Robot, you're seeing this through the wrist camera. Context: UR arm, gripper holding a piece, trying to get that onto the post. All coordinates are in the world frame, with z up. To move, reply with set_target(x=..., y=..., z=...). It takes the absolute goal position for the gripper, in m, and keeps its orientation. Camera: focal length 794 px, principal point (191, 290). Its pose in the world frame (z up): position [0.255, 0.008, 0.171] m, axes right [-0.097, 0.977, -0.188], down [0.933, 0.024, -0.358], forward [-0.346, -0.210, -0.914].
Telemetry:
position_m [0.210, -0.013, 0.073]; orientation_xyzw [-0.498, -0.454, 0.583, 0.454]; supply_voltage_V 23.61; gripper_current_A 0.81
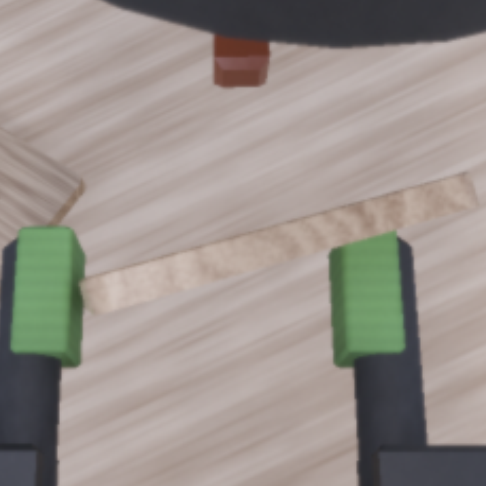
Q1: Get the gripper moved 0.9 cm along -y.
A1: set_target(x=0.210, y=-0.022, z=0.073)

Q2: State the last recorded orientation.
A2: [-0.498, -0.454, 0.583, 0.454]
